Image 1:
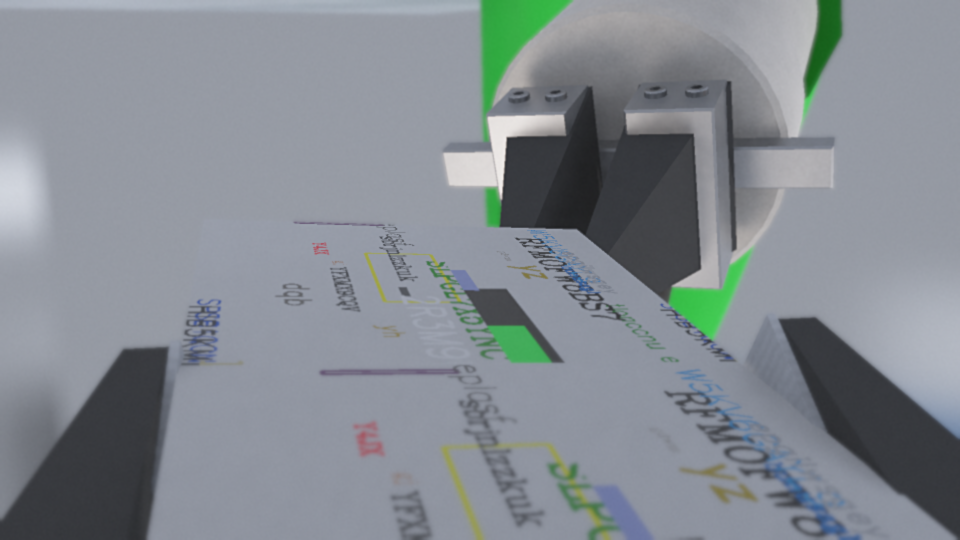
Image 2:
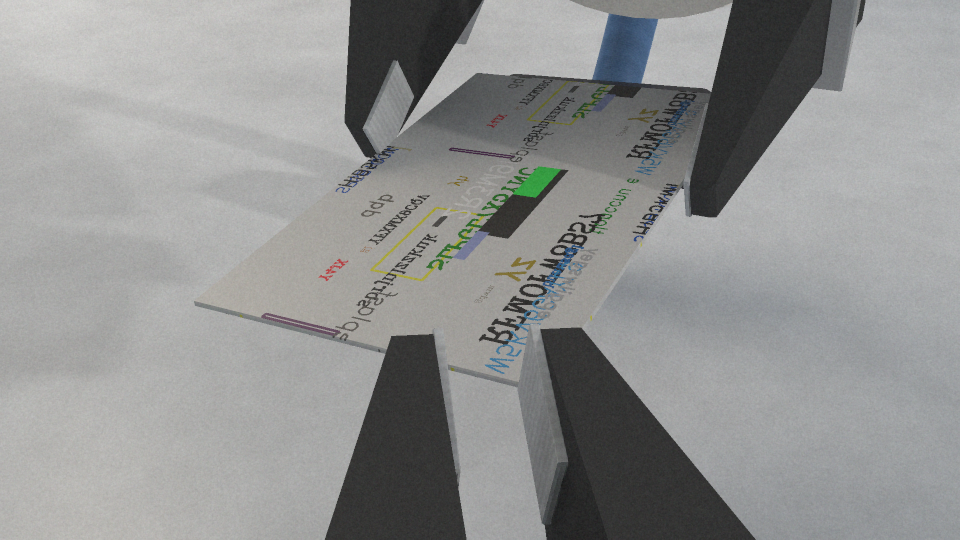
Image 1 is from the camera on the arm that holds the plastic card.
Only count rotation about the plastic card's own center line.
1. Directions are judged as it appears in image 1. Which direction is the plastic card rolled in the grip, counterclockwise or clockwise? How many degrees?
Clockwise, 4.7°
